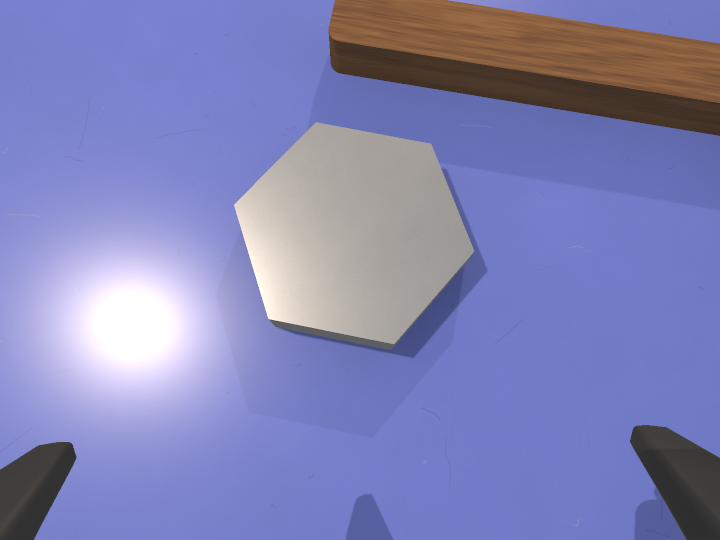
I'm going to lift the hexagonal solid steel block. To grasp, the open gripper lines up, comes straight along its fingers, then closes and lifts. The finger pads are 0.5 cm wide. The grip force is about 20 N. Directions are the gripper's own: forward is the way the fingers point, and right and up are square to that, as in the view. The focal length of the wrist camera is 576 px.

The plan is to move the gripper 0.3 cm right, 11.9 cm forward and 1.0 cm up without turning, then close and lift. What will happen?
The fingers miss it, and close on air.
